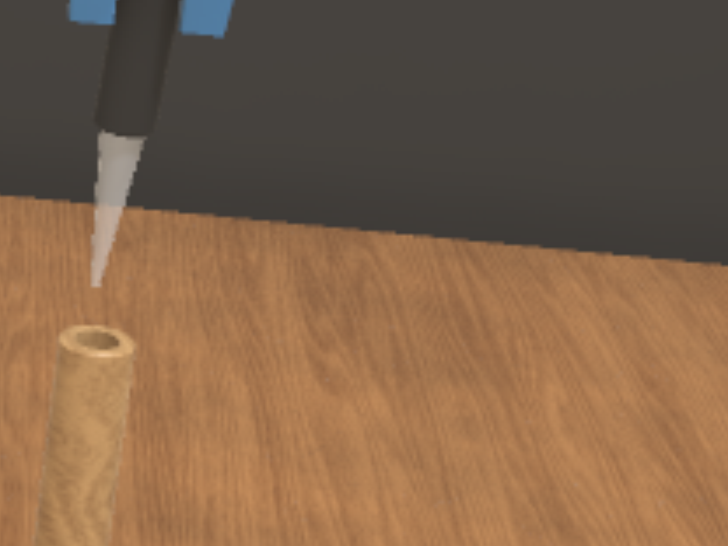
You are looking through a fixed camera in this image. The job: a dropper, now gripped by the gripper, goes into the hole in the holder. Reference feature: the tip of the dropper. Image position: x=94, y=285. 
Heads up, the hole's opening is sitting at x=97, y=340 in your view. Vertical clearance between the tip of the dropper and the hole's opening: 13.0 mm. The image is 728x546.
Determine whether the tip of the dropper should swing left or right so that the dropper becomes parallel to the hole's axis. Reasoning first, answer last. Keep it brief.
Tip at x=94, y=285
50 mm back along its center line: x=131, y=86
If it were straight, that would be at x=120, y=85
The difference has a component of 11.3 px right
At about 4.4 px/mm, that's 11.3 / 4.4 = 2.6 mm
Its back end leans asin(2.6 / 50) = 3° that way, so its tip points left
So: right

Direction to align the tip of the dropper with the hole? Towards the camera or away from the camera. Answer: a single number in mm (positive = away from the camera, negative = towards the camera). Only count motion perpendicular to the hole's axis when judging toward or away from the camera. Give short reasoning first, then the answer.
Tip at x=94, y=285, hole at x=97, y=340
Gap along the axis ≈ 13.0 mm
Pushed straight in, it lands at x=88, y=335
Its miss has a component of 3.6 px away from the camera
Scale that way ≈ 1.67 px/mm
Offset = 3.6 / 1.67 = 2.2 mm
So: -2.2
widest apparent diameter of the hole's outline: 46 px
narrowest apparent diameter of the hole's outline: 18 px
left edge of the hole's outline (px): x=74, y=337
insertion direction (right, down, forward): [-0.06, 0.91, 0.40]
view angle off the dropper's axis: 68°
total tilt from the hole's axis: 3°
